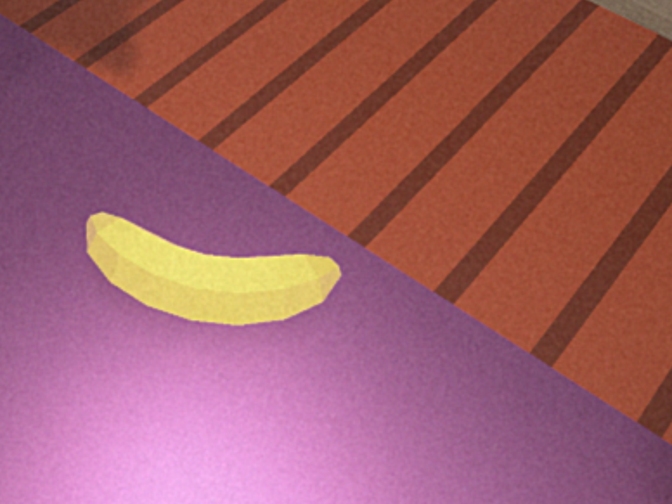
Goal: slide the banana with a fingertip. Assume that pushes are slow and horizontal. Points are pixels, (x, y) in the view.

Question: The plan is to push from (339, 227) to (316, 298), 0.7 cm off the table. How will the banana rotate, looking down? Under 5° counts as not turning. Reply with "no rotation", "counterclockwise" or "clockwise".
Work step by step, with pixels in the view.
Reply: In the view, it goes mostly down.
The center of mass is at (202, 275). Projected to the push's height, it's at (201, 282).
The push's line passes right of the center of mass.
Pushing down, right of the center of mass, turns it clockwise.
Answer: clockwise
